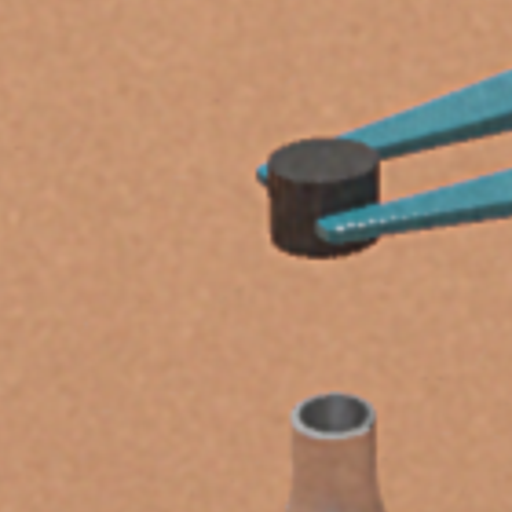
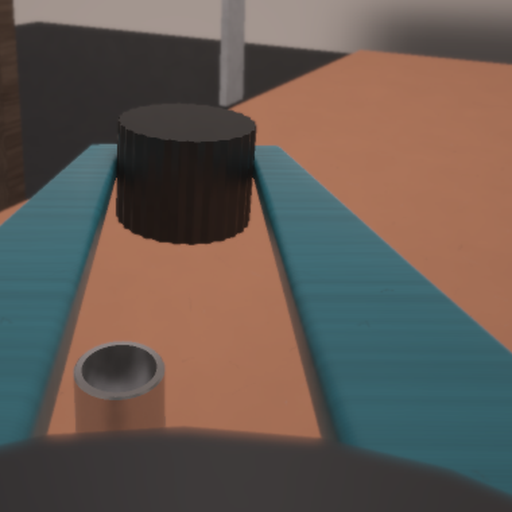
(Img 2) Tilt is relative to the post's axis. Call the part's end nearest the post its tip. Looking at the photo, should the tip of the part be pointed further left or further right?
It should be pointed further right.
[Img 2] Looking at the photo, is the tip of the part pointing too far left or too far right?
It's pointing too far left.
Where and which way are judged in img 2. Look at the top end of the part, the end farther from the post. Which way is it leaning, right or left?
Right
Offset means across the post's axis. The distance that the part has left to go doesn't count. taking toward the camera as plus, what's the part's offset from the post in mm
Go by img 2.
+7.0 mm
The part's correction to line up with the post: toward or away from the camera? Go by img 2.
Away
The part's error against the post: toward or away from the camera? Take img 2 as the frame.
Toward
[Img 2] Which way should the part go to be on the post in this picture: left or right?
left
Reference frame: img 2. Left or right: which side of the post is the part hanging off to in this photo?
right
